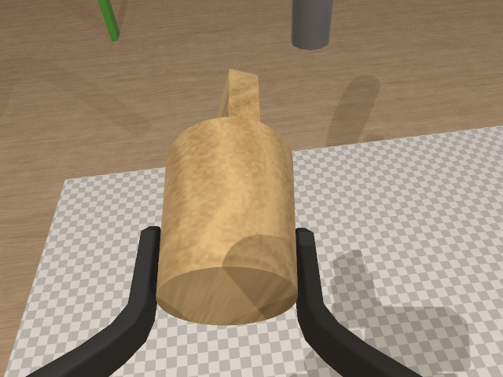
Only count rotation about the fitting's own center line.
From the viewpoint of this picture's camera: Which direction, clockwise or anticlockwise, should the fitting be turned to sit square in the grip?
anticlockwise
